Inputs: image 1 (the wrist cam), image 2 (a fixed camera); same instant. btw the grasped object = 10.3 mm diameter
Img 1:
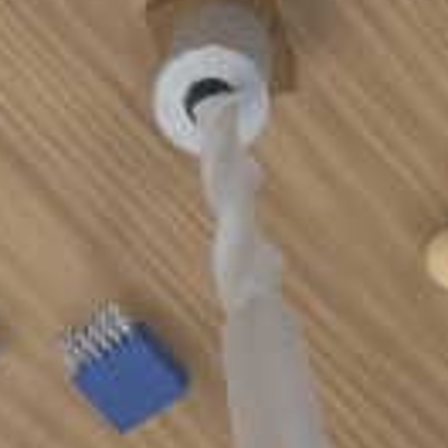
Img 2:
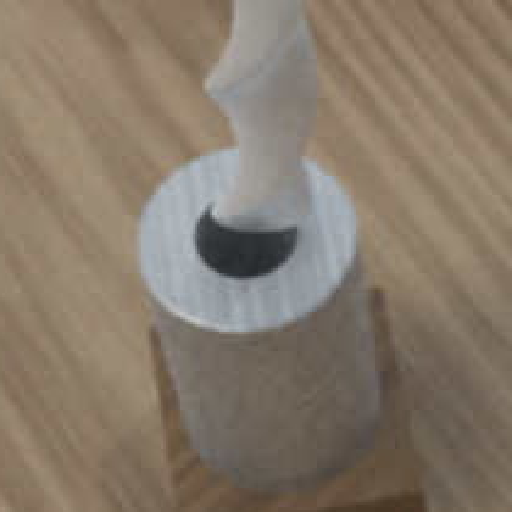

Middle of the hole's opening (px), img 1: x=211, y=103
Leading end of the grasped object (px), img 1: x=220, y=105
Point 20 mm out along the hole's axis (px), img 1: x=203, y=142
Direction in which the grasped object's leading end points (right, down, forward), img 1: [-0.14, -0.41, 0.90]
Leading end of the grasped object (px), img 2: x=261, y=210
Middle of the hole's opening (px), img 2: x=246, y=234
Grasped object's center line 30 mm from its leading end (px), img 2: x=261, y=60
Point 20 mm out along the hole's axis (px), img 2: x=220, y=114
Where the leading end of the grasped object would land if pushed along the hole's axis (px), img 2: x=265, y=229
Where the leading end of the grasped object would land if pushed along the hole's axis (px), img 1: x=221, y=99

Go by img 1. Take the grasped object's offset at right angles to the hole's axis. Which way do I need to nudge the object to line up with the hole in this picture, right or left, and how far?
Left, 2 mm

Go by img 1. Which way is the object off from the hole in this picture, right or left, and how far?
Right, 2 mm

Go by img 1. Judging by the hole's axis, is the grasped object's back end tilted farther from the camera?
Yes

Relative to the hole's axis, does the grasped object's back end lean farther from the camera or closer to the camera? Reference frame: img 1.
Farther

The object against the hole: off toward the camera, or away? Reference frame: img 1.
toward the camera

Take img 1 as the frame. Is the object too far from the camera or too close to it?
Too close to the camera, by 1 mm.

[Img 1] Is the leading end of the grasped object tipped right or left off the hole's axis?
Left
